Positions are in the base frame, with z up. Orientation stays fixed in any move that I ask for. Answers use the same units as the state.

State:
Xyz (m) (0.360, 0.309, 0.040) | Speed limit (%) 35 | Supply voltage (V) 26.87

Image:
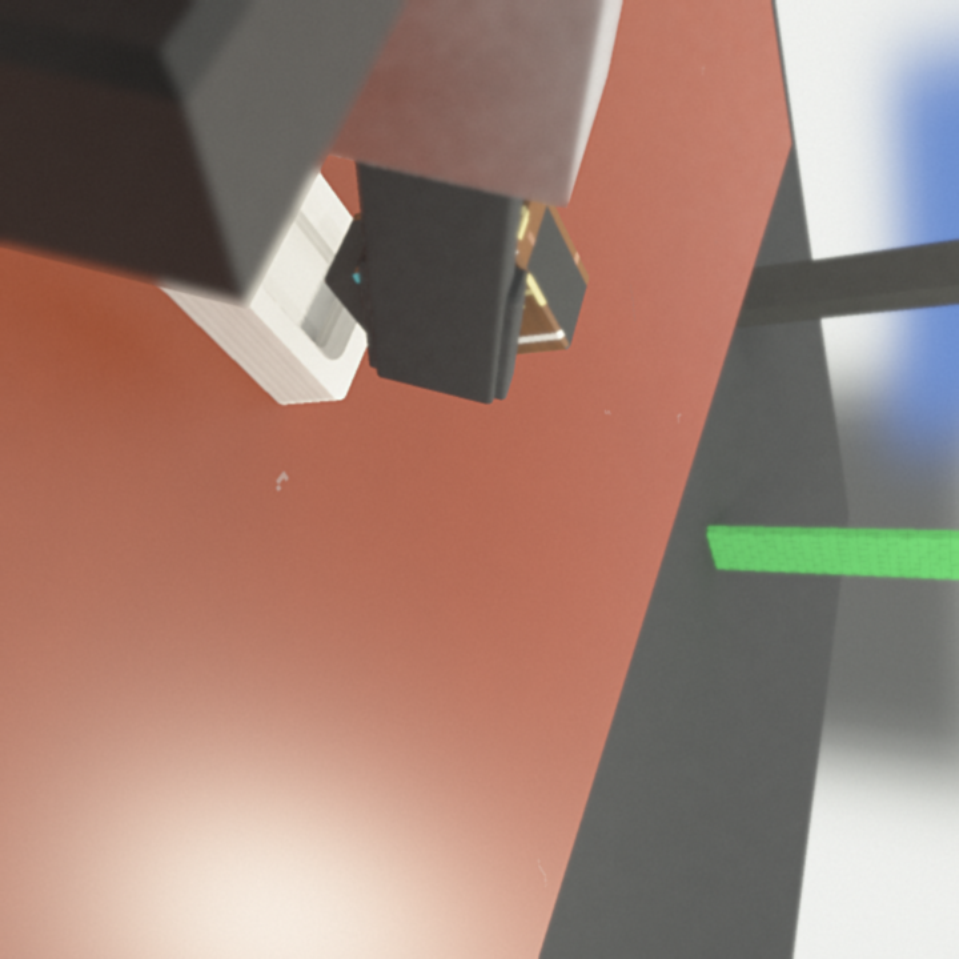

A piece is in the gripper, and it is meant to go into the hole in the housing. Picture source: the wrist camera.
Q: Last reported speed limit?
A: 35%
